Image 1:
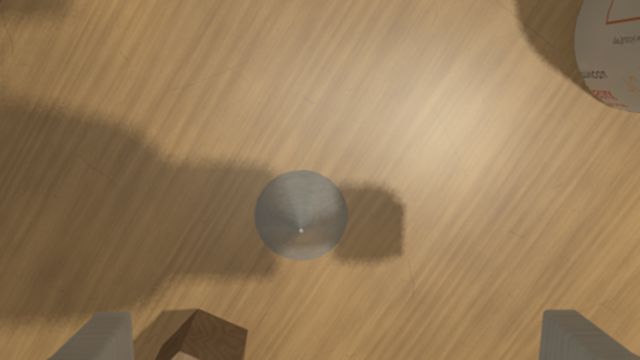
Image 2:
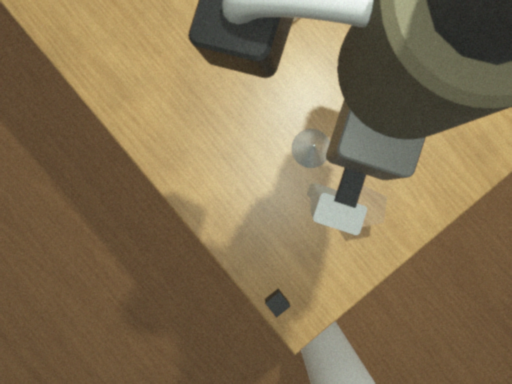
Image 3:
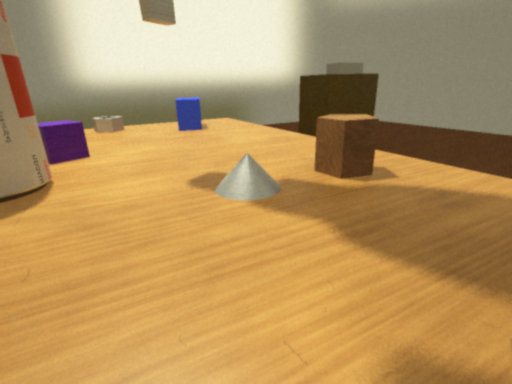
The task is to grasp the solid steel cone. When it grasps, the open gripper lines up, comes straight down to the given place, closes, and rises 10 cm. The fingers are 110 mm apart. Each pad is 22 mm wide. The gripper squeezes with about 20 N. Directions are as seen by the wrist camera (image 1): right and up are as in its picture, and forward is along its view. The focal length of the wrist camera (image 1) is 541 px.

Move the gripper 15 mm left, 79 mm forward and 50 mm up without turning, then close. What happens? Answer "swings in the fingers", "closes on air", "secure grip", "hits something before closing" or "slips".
closes on air

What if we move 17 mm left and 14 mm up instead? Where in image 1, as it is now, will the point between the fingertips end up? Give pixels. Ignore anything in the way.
[274, 298]

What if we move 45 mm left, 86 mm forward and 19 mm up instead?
[227, 242]

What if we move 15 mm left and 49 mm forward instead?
[293, 305]
